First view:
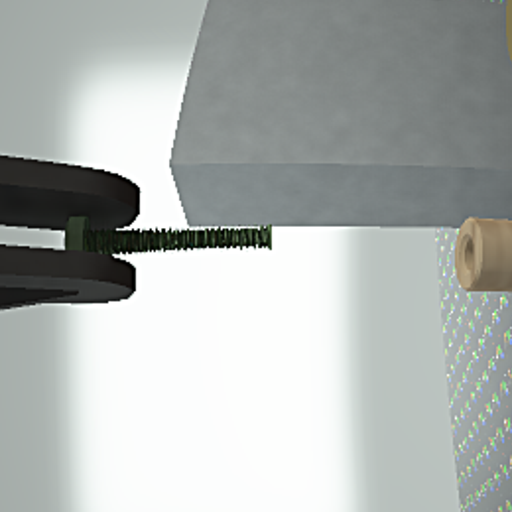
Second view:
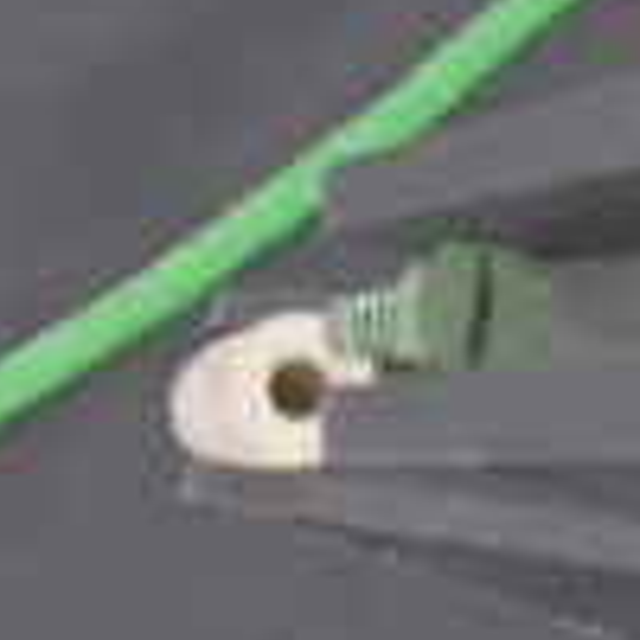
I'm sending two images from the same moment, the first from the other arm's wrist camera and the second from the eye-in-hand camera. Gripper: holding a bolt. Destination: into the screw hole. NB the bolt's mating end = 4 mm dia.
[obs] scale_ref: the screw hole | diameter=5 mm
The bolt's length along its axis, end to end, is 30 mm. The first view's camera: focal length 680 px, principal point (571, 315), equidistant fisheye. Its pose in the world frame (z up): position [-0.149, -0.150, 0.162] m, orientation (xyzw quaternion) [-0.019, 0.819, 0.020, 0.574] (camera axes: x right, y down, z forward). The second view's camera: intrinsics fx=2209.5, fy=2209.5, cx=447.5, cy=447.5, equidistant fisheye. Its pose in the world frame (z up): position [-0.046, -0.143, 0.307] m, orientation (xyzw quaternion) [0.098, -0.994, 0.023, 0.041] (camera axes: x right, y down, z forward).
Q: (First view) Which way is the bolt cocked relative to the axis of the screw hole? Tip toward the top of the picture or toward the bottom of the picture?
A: Up
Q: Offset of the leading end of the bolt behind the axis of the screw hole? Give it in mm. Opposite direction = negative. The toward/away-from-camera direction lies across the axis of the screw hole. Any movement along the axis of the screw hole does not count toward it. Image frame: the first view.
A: 2.9
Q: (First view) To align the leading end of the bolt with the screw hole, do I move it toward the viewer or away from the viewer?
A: Toward
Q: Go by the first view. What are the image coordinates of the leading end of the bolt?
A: (271, 237)
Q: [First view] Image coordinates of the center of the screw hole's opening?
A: (466, 254)
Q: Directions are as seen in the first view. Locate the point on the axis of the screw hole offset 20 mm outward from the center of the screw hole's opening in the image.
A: (336, 250)
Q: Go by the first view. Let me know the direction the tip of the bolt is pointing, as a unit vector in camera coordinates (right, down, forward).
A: [0.86, -0.05, 0.50]
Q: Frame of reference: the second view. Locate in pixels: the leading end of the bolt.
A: (350, 329)
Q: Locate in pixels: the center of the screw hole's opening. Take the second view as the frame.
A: (300, 389)
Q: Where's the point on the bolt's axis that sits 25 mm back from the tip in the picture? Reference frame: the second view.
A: (455, 316)
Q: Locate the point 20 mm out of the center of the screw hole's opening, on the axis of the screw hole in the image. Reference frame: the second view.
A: (356, 374)
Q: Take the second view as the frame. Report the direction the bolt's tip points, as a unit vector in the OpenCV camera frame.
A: [-0.26, -0.03, 0.97]
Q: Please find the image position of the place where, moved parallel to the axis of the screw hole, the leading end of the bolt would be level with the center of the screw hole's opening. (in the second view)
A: (268, 359)
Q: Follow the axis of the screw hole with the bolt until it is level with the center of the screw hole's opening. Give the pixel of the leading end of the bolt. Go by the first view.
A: (460, 243)
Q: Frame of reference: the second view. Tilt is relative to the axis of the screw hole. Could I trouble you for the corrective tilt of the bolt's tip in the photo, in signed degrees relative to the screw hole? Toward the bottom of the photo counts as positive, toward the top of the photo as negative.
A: +3°
